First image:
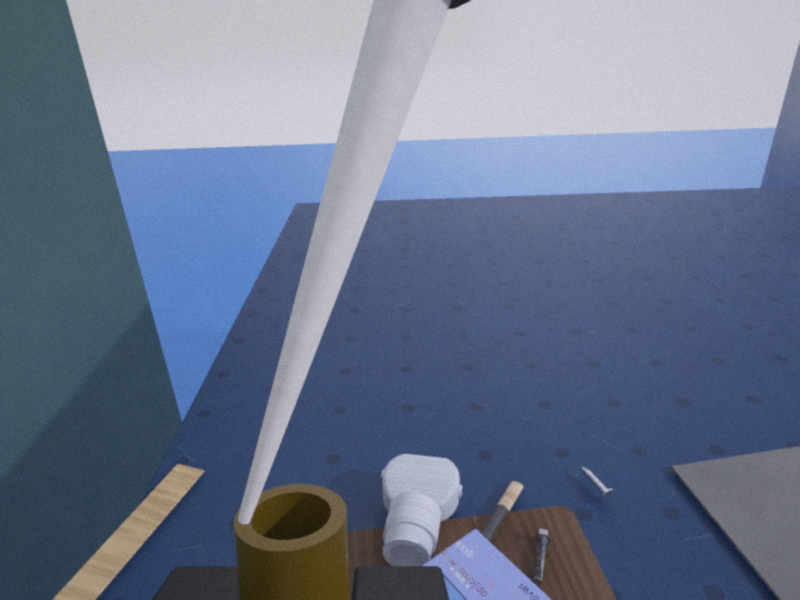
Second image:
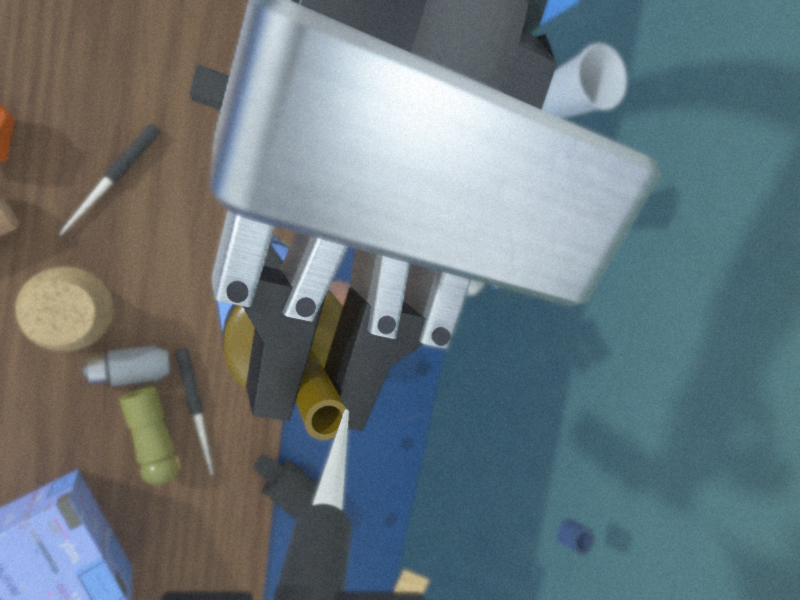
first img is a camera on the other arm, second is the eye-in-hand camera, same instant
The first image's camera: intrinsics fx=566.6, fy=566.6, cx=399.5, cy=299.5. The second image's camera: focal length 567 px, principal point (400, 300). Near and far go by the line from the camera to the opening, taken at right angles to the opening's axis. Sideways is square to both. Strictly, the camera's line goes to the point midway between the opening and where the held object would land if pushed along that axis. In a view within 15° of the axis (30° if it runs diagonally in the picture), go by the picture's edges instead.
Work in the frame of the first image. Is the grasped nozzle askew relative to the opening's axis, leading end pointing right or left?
Left
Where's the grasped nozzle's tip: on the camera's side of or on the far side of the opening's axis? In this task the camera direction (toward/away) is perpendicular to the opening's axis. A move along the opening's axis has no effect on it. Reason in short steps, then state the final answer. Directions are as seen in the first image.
The first image: leading end at (243, 520), opening at (291, 514)
The second image: leading end at (346, 411), opening at (327, 419)
Let g be the gap along the axis, d the offset away from the first image's camera, and s the offset to the right in the first image
s ≈ -4.0 mm
In the first image it looks 0.0 mm out along the axis: 0.83 g + 0.56 d + 0.02 s = 0.0
In the second image it looks 0.3 mm out along the axis: 0.5 g + 0.79 d - 0.35 s = 0.3
Solving: g = 1.8 mm, d = -2.5 mm
Answer: Camera's side
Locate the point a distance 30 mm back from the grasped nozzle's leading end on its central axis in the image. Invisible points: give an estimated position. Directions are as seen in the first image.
(357, 168)
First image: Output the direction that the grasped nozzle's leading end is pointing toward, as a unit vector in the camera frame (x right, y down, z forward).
[-0.33, 0.92, 0.20]
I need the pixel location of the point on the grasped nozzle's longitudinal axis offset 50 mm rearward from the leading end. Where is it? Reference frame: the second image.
(317, 557)
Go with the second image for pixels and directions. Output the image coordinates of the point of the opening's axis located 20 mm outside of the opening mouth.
(349, 467)
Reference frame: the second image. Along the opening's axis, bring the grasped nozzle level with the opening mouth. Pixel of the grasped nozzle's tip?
(344, 408)
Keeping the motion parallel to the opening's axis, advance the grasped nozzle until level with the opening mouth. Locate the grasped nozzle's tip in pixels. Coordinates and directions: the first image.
(245, 538)
